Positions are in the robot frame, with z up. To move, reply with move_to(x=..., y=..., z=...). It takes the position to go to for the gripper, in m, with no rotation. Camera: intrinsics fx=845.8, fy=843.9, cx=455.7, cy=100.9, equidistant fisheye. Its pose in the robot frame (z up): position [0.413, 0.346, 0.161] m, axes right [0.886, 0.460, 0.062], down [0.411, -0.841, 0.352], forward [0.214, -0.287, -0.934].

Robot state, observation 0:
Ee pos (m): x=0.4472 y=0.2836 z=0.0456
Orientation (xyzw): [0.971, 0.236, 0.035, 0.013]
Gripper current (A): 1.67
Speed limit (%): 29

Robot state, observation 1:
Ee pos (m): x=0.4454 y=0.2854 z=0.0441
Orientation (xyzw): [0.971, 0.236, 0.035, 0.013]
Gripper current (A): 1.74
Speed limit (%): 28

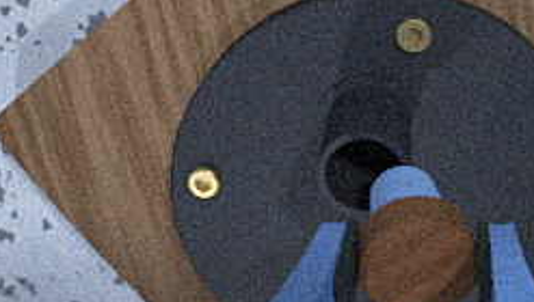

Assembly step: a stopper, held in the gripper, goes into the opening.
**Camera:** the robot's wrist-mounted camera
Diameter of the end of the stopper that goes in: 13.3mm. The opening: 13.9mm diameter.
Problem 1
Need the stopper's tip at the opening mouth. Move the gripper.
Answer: move_to(x=0.4379, y=0.2854, z=0.0432)
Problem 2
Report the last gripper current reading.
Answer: 1.74 A
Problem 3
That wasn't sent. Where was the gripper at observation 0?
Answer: x=0.4472 y=0.2836 z=0.0456
